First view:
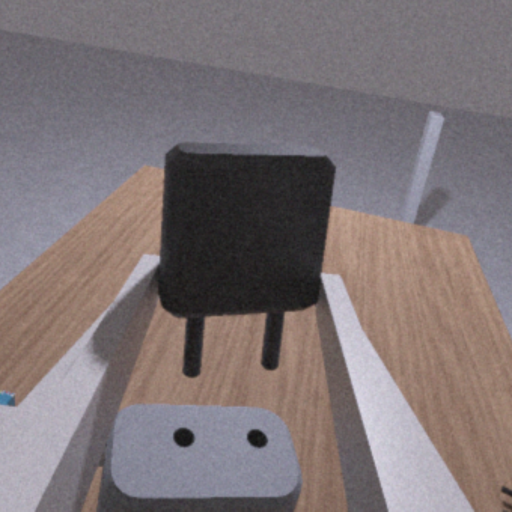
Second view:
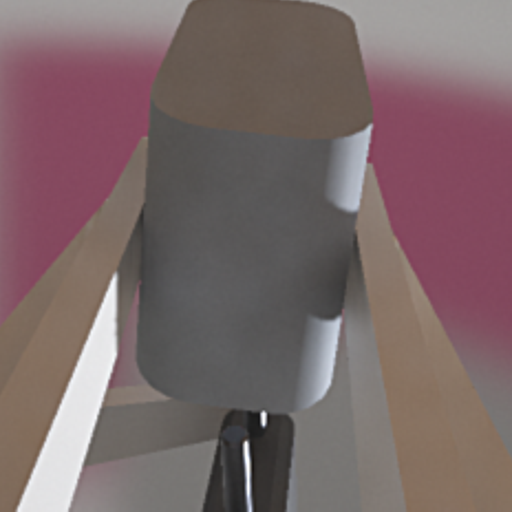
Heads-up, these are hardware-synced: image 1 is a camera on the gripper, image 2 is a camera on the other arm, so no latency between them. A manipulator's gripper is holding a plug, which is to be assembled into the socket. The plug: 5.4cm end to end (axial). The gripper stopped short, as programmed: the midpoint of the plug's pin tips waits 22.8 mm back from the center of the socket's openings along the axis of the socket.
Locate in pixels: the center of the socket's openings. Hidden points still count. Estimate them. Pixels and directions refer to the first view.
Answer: (221, 437)

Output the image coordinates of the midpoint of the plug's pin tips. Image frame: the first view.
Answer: (231, 369)

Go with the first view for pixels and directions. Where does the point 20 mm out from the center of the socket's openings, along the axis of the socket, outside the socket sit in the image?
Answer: (236, 377)

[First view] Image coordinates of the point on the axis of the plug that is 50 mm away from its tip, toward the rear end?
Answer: (250, 165)

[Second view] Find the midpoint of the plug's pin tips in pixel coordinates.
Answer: (243, 388)

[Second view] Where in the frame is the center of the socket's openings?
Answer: (260, 269)

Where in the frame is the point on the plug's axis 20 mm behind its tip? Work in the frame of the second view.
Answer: (248, 487)

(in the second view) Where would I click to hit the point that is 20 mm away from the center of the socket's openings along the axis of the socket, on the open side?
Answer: (248, 367)

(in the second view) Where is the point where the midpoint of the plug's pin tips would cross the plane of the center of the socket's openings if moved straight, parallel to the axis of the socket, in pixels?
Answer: (256, 277)

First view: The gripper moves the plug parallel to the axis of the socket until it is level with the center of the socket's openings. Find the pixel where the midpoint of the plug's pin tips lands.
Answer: (213, 439)

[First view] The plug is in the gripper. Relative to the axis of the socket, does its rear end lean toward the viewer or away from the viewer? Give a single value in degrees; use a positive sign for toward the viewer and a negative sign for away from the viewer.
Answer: -6

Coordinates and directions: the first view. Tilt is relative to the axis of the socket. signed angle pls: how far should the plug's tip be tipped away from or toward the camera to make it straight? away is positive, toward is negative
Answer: +6°

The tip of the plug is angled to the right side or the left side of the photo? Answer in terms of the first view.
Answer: It is angled to the right side.

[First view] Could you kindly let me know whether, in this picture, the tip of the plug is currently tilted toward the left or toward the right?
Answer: The tip is tilted toward the right.

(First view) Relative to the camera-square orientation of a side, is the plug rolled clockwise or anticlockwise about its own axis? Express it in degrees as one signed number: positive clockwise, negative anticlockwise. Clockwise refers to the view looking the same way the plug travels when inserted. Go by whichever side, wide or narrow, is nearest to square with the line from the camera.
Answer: -18

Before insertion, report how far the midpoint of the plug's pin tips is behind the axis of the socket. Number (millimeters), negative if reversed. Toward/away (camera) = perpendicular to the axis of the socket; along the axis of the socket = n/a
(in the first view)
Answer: -1.1

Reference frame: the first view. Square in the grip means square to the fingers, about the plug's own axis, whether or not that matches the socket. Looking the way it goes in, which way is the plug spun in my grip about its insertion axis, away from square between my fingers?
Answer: Counterclockwise

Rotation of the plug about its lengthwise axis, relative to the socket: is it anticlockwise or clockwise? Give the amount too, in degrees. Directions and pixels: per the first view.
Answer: anticlockwise, 5°

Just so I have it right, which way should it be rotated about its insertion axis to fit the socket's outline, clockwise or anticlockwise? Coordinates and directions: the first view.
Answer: Clockwise

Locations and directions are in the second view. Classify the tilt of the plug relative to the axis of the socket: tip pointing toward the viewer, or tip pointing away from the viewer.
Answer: away
